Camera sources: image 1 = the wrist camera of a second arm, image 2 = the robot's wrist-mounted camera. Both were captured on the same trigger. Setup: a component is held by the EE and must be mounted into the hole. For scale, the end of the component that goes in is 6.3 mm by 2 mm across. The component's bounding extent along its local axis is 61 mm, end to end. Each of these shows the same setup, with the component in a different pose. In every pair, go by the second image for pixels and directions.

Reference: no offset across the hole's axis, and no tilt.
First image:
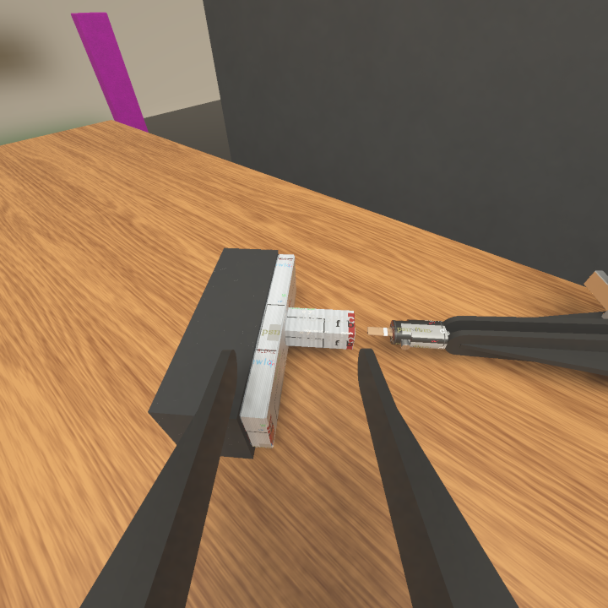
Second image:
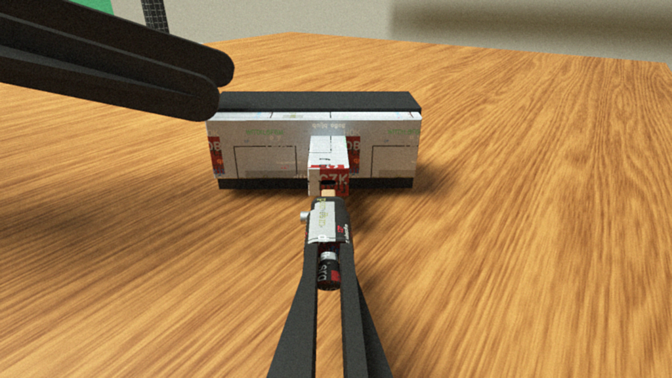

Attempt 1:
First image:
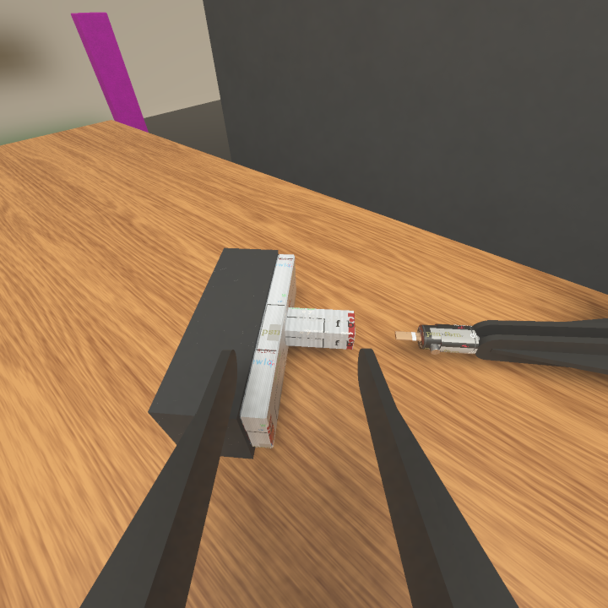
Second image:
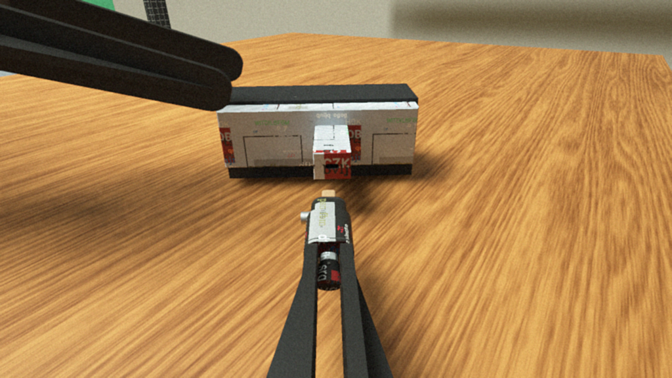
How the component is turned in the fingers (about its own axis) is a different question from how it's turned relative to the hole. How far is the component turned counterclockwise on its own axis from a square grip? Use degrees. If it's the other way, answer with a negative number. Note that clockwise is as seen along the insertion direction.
0

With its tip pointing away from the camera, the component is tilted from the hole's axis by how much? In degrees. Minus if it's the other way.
0

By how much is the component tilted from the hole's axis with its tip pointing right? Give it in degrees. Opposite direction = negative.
0

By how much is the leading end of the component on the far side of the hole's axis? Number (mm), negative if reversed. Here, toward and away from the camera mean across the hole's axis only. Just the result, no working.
+0.7

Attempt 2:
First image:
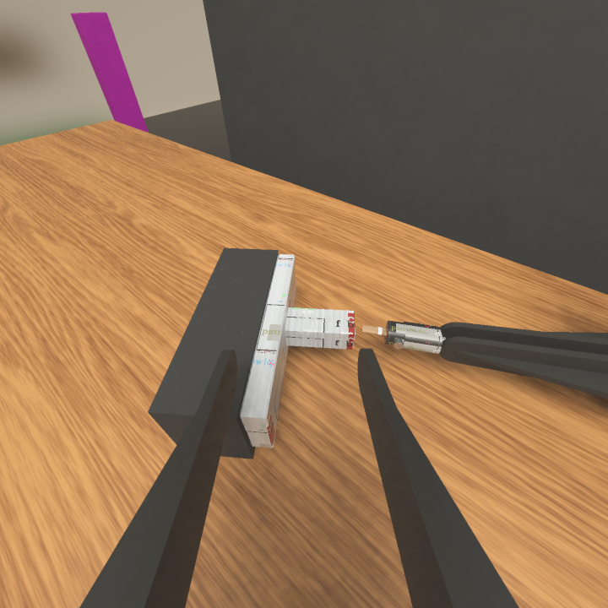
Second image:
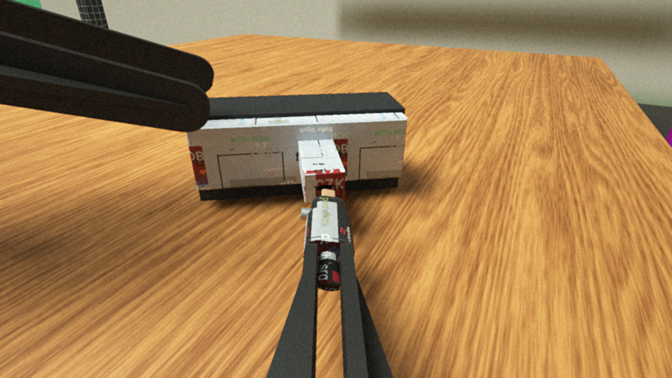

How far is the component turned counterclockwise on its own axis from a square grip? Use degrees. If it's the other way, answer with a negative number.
-10

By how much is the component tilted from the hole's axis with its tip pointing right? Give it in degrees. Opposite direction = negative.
+7

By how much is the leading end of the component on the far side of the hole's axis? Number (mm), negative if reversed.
-0.6

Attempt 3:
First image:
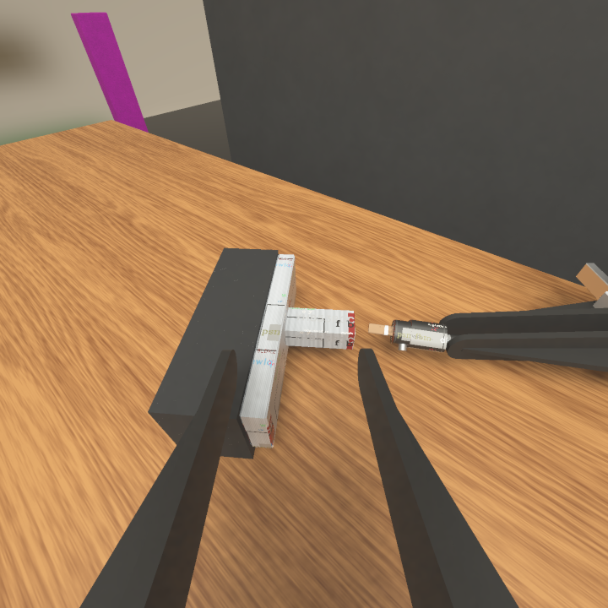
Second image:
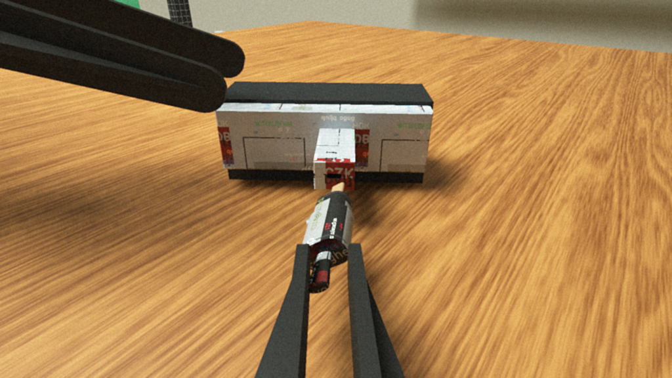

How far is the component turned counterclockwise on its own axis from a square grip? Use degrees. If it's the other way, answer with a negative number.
+32

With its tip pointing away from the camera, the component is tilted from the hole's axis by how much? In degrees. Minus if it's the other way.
-2

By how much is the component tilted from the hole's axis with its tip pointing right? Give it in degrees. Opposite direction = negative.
+4

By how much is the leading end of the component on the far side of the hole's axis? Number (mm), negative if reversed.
-0.2
